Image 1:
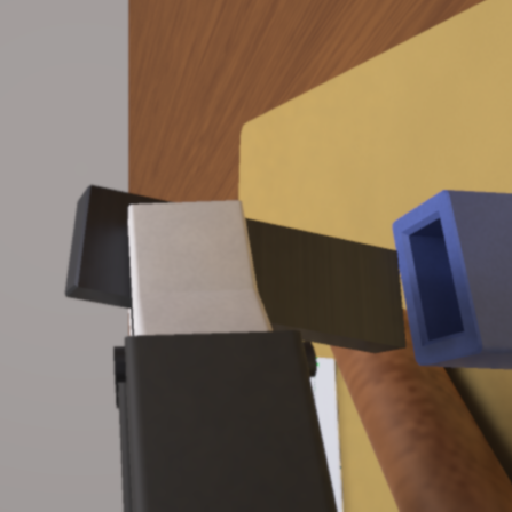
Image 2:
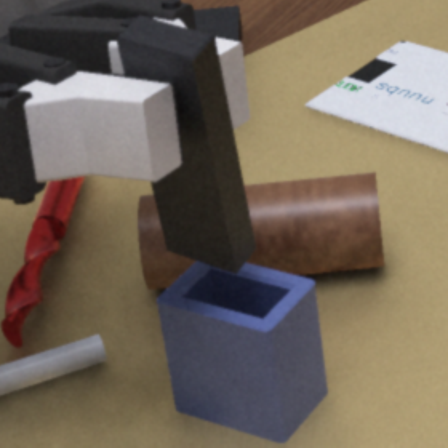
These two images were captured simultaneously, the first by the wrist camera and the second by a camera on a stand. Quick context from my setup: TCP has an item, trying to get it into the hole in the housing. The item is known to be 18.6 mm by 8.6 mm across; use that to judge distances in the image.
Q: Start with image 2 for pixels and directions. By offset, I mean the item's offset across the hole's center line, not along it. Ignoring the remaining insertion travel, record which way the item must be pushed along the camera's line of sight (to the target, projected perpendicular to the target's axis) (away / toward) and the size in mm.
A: Toward, 3.2 mm
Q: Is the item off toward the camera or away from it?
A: away
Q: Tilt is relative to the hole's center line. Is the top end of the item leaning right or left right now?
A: Left
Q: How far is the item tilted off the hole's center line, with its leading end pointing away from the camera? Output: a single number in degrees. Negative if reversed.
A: 12
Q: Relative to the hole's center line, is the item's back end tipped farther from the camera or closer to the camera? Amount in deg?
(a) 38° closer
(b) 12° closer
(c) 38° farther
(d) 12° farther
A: b
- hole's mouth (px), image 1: (430, 279)
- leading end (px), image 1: (388, 302)
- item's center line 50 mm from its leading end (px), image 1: (144, 253)
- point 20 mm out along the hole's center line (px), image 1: (331, 274)
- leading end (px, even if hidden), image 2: (212, 251)
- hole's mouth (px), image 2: (235, 289)
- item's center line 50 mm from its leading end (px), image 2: (175, 83)
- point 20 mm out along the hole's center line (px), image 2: (224, 216)
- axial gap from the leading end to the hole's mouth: 9.3 mm
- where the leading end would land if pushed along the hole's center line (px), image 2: (217, 284)
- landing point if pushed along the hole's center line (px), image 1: (435, 304)
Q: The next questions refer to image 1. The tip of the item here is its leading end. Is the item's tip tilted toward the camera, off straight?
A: No.
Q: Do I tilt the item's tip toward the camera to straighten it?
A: Yes.
